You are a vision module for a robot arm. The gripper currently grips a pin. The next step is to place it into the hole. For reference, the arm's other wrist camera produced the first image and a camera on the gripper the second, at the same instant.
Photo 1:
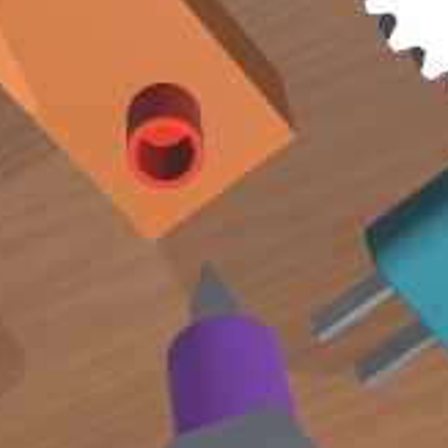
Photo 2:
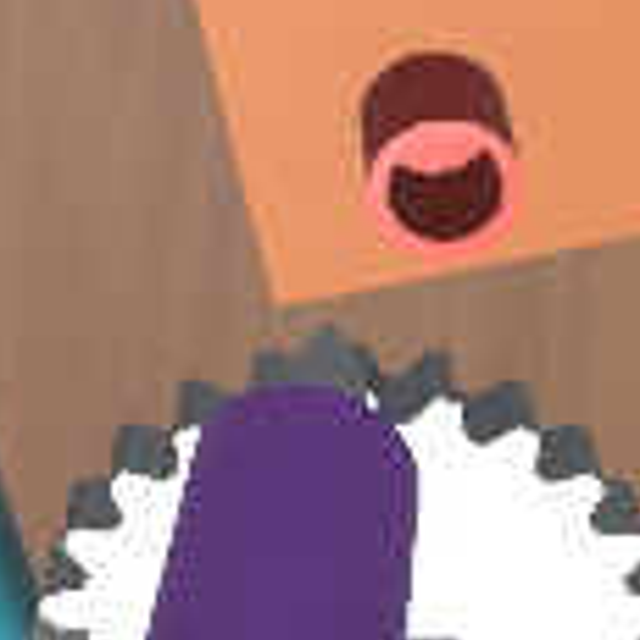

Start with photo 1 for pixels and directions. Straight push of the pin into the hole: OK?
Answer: Not yet. Swing the pin's back end 3.0° left and 6.1° toward the camera, pivoting on its tip. Move the pin 4.0 mm left and 7.2 mm toward the camera. Then push it straight in.
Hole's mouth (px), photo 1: (165, 154)
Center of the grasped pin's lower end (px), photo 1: (205, 265)
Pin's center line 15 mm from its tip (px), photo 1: (220, 344)
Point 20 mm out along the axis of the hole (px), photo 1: (169, 227)
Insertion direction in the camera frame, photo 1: [-0.04, -0.47, 0.88]
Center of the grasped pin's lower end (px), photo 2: (331, 326)
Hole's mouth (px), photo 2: (445, 190)
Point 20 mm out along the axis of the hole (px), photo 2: (470, 336)
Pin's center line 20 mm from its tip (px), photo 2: (299, 508)
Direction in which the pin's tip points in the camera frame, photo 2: [0.17, -0.43, 0.89]
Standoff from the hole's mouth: 17.0 mm
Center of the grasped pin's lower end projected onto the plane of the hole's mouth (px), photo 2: (322, 203)
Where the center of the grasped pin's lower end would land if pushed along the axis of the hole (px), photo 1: (199, 200)
